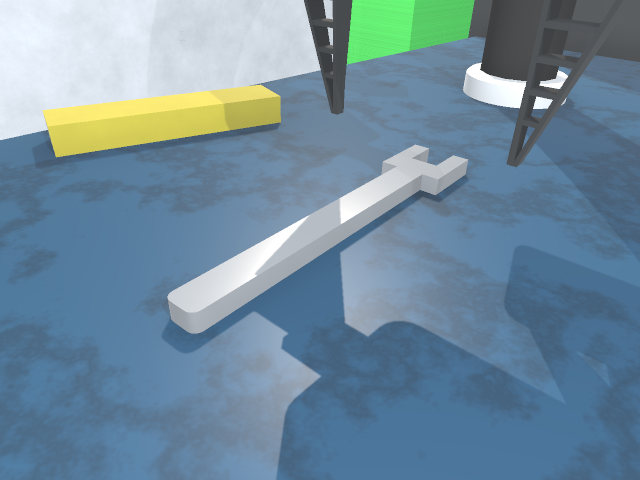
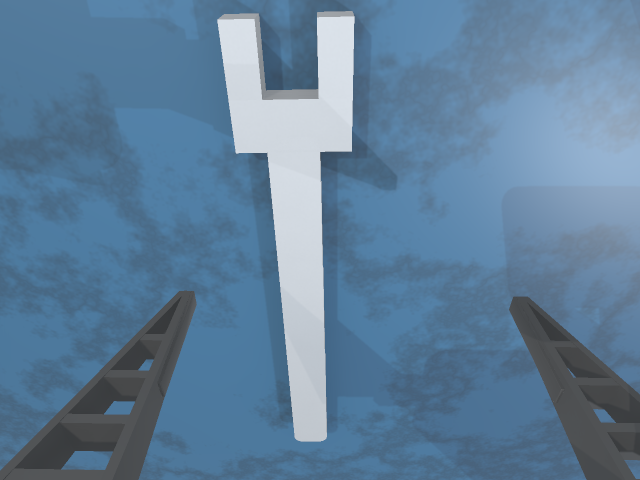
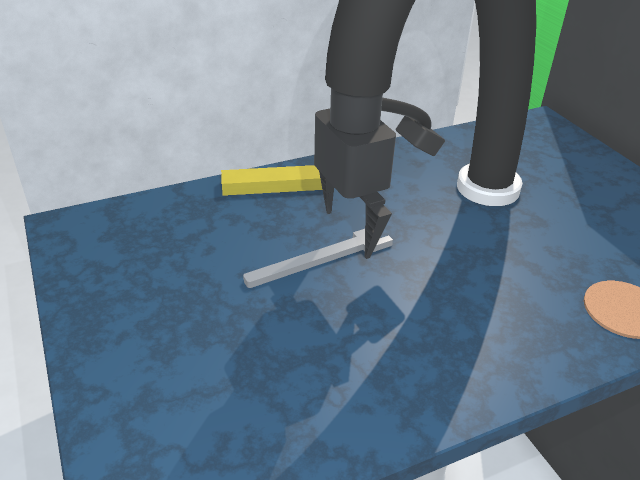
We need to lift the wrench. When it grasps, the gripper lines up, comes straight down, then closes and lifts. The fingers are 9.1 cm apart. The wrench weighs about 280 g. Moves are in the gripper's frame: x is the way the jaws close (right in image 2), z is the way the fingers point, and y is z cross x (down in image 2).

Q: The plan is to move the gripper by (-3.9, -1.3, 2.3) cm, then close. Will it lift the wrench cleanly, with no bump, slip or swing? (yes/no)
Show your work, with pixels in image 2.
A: Open fingertips: (85, 214) and (373, 219)
Their height above the table: 1.9 cm
Way in: clear.
Between the pads: nothing. They close 1.0 cm short of it.
Answer: no
